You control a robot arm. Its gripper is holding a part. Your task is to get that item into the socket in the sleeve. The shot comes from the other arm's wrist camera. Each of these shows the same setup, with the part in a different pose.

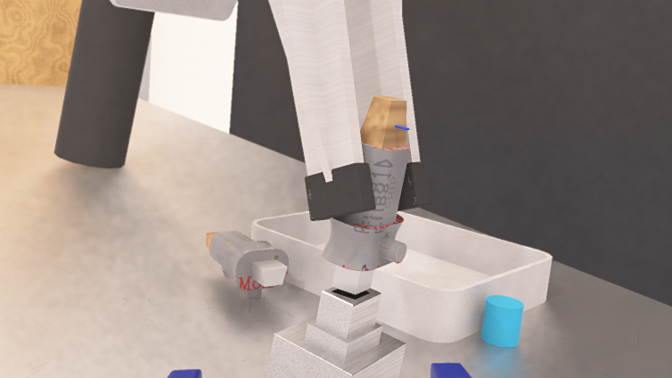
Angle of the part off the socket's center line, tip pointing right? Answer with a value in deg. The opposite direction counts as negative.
0
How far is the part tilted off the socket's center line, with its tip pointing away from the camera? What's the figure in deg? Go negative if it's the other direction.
0
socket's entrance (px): [352, 291]
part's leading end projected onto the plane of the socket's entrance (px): [352, 291]
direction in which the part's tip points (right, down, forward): [-0.17, 0.96, 0.23]
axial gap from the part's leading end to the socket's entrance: 2 mm

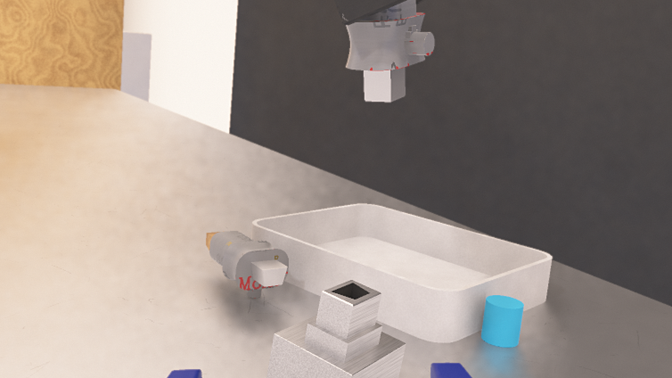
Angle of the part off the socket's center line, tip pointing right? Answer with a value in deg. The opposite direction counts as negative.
+12
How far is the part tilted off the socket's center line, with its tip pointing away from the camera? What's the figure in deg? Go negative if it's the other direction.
+6
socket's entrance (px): [352, 291]
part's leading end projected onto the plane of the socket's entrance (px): [348, 289]
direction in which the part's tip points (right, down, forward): [0.05, 0.95, 0.30]
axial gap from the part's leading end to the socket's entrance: 70 mm

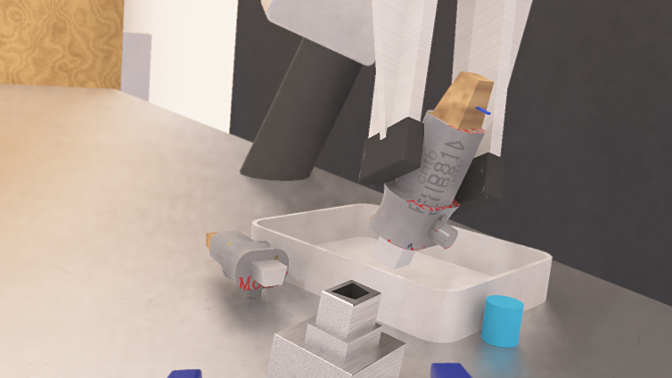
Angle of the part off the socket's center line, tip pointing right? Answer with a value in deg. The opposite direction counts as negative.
-12
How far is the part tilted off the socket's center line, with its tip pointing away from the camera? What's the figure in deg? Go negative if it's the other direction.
+6
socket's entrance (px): [352, 291]
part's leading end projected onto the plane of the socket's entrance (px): [382, 304]
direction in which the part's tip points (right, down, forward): [-0.35, 0.87, 0.34]
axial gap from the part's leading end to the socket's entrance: 16 mm

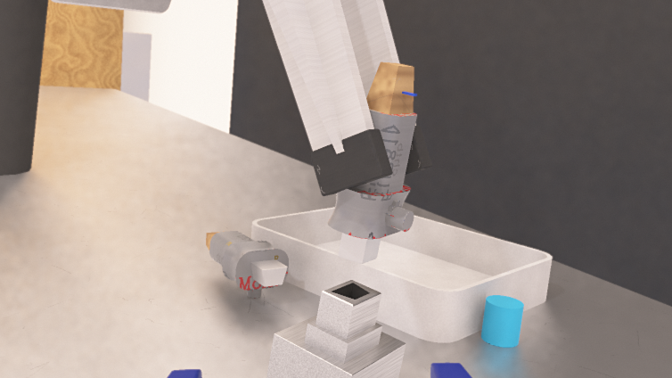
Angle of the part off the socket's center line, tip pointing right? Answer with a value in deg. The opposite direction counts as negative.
0
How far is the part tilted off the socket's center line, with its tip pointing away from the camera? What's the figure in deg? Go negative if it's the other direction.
0
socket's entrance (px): [352, 291]
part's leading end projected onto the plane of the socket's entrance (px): [352, 291]
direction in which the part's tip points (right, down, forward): [-0.17, 0.96, 0.23]
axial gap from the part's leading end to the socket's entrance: 13 mm
